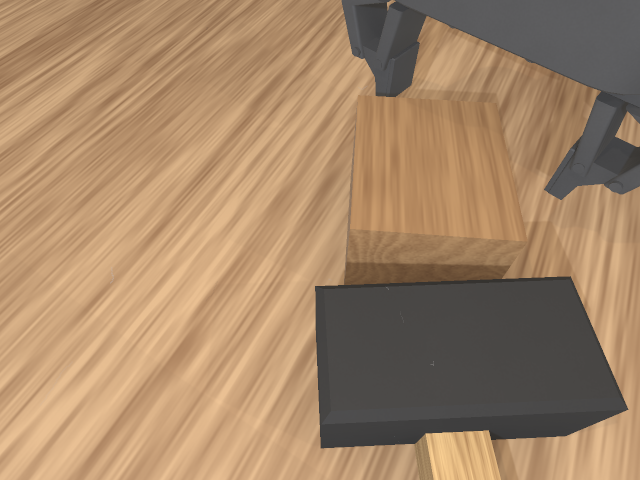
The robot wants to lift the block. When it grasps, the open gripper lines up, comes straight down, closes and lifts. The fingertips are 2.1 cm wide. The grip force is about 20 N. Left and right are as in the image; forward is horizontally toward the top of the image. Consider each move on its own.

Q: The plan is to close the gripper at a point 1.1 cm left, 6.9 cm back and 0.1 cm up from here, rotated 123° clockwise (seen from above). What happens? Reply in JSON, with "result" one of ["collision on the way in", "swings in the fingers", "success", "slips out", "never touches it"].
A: {"result": "collision on the way in"}

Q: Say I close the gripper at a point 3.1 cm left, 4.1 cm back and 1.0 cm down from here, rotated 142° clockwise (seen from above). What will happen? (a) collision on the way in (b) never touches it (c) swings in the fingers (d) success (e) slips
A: d

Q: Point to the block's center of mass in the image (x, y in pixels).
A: (419, 200)

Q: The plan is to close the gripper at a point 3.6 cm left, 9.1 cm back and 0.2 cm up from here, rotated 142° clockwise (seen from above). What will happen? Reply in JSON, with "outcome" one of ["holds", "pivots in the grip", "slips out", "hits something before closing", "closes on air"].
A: {"outcome": "hits something before closing"}

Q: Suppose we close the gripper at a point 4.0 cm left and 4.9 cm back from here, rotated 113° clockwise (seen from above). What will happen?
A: A finger hits the block on the way in.

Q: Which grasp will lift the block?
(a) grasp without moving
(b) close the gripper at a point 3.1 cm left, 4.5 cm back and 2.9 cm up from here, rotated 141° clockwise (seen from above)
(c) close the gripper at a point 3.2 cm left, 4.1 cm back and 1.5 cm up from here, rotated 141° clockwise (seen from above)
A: (c)
